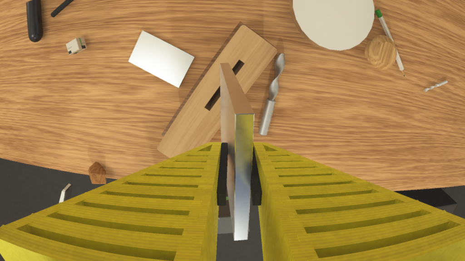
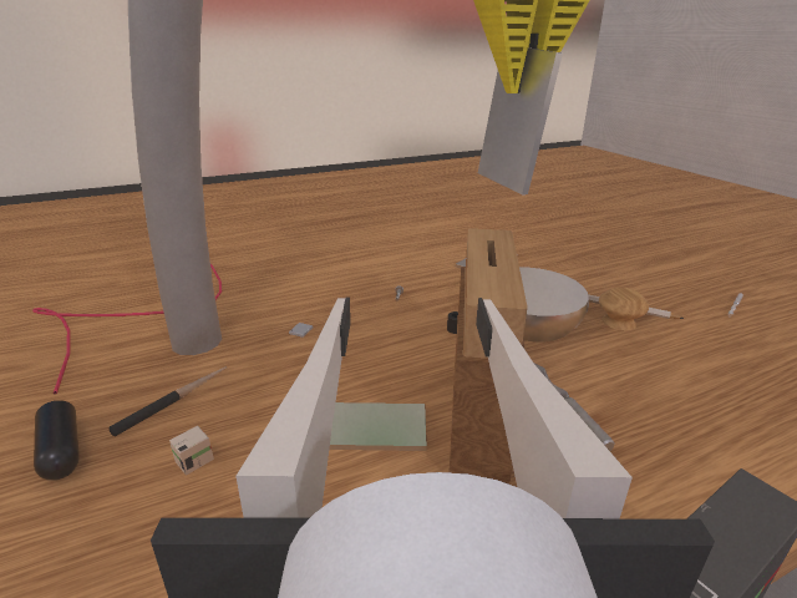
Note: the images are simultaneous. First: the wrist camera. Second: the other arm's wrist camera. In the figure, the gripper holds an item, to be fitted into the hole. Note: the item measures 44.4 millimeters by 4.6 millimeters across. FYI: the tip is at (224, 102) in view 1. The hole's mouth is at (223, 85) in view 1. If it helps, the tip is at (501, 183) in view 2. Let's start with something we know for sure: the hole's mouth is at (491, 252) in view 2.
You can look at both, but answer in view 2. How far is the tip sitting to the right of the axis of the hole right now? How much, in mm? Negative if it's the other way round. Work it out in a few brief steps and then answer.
Tip at (501, 183), hole at (491, 252)
Gap along the axis ≈ 46.9 mm
Pushed straight in, it lands at (494, 252)
Its miss has a component of 3.0 px to the right
Scale that way ≈ 1.51 px/mm
Offset = 3.0 / 1.51 = 2.0 mm
=> 2.0
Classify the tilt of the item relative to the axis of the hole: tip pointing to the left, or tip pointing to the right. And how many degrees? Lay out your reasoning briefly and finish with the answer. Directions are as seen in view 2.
Tip at (501, 183)
50 mm back along its center line: (519, 99)
If it were straight, that would be at (509, 98)
The difference has a component of 10.2 px to the right
At about 1.76 px/mm, that's 10.2 / 1.76 = 5.8 mm
Its tail end leans asin(5.8 / 50) = 7° that way, so its tip points to the left
=> left, 7 degrees
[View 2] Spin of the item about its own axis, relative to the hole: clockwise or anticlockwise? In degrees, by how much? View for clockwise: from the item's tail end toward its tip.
anticlockwise, 36 degrees
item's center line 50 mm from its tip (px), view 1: (233, 144)
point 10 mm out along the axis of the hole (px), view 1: (223, 88)
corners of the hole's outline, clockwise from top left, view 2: (486, 240), (494, 240), (496, 266), (488, 266)
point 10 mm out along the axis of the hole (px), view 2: (492, 238)
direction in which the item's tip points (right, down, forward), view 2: [-0.12, 0.87, 0.47]
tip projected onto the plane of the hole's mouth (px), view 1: (226, 86)
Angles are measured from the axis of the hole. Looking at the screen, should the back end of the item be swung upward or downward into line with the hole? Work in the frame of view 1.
upward
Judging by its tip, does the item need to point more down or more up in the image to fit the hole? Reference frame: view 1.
down
